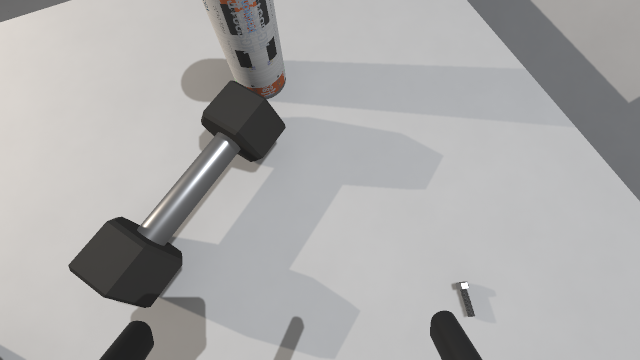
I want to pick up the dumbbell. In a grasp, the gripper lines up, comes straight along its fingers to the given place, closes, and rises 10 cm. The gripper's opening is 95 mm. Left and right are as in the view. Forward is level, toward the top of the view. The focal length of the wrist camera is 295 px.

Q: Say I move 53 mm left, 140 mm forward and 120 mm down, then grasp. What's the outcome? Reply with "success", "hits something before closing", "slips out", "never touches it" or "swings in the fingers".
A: slips out

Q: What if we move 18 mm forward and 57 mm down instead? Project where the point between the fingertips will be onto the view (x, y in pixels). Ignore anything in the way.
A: [302, 276]

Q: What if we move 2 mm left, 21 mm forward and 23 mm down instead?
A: [294, 267]

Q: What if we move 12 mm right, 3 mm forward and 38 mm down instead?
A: [325, 309]

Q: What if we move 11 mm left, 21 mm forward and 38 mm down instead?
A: [278, 268]

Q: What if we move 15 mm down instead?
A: [295, 322]

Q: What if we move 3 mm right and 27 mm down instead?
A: [303, 319]
